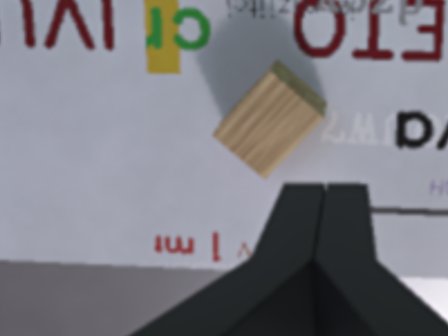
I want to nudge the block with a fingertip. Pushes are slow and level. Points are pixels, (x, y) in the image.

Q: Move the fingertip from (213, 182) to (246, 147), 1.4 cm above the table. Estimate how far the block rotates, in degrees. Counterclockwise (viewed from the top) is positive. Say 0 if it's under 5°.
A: 0
